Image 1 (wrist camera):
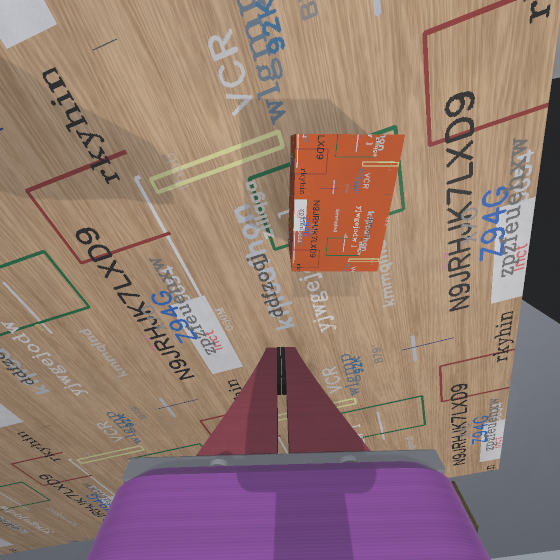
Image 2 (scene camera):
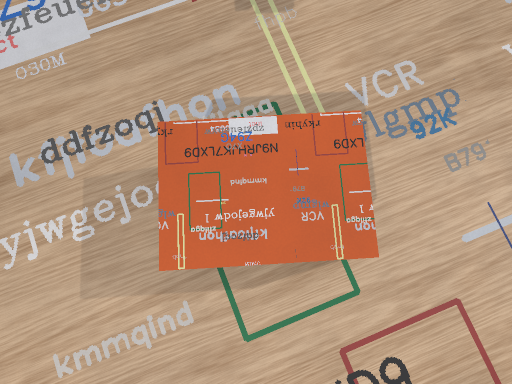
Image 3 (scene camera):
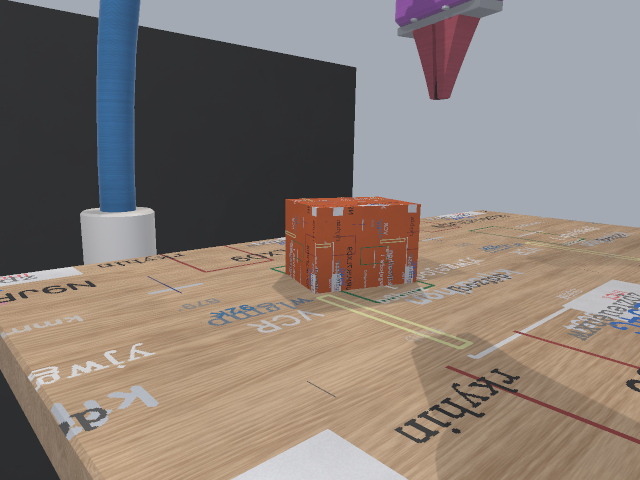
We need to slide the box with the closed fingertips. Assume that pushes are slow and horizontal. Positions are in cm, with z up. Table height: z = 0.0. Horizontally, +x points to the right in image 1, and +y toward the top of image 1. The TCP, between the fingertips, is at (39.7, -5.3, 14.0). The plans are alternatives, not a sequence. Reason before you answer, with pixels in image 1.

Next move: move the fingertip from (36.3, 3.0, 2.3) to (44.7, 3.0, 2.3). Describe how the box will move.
Center of mass: (332, 201)
Path: (231, 149) to (347, 150)
Looking along the push, its line passes 3.4 cm left of the center of mass.
Pushing on the left turns it clockwise.
Answer: It slides, and turns clockwise by about 50° (seen from above).

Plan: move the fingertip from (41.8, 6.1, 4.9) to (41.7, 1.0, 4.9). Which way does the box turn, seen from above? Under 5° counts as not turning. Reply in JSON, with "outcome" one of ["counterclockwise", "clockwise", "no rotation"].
Center of mass: (332, 201)
Path: (314, 90) to (308, 184)
Looking along the push, its line passes 2.1 cm right of the center of mass.
Pushing on the right turns it counterclockwise.
Answer: {"outcome": "counterclockwise"}

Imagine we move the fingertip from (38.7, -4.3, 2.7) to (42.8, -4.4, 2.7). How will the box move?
Center of mass: (332, 201)
Path: (266, 247) to (315, 247)
Looking along the push, its line passes 3.9 cm right of the center of mass.
Pushing on the right turns it counterclockwise.
Answer: It slides, and turns counterclockwise by about 35° (seen from above).

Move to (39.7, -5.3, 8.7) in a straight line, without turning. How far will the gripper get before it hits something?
Path of the gripper's tip: (280, 352) to (279, 294)
Height above the table: 14.0 cm to 8.7 cm
Nothing is in the way.
Answer: All the way

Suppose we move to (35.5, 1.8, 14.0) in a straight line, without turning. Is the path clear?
Path of the gripper's tip: (280, 352) to (160, 198)
Height above the table: 14.0 cm to 14.0 cm
Nothing is in the way.
Answer: Yes
